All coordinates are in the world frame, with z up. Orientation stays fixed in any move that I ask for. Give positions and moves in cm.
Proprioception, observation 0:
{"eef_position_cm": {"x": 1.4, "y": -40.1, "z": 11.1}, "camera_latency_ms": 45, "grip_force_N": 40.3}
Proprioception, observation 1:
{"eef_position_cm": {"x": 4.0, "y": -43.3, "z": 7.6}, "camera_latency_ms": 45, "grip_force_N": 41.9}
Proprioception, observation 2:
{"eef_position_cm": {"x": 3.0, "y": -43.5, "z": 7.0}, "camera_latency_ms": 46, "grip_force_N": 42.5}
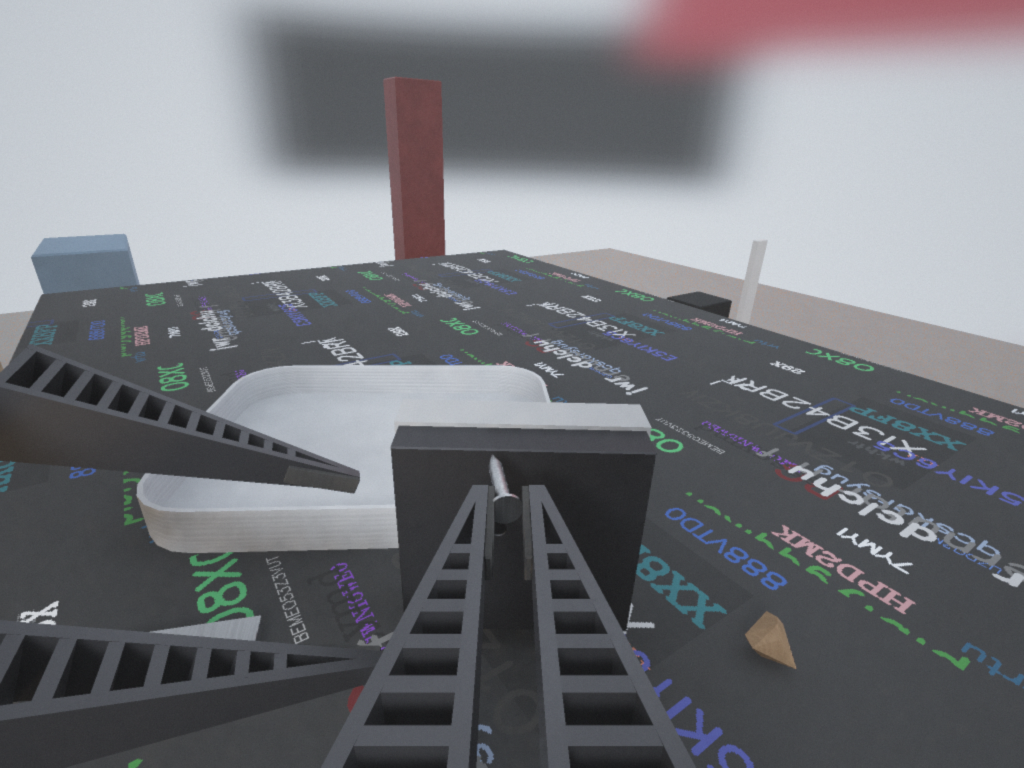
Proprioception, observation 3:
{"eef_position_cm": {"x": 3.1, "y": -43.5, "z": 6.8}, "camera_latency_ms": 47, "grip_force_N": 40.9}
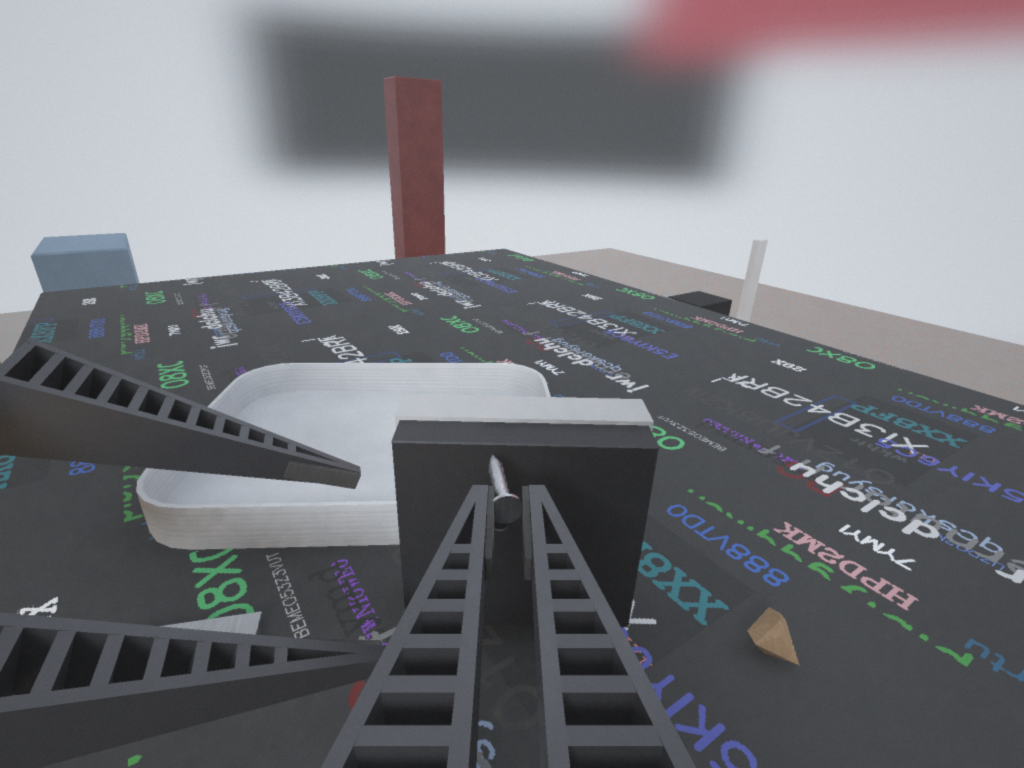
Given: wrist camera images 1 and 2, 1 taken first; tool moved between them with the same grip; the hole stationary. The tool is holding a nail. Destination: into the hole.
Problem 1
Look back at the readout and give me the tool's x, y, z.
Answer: {"x": 3.1, "y": -43.5, "z": 6.8}
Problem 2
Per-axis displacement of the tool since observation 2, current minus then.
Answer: {"x": 0.1, "y": 0.0, "z": -0.2}
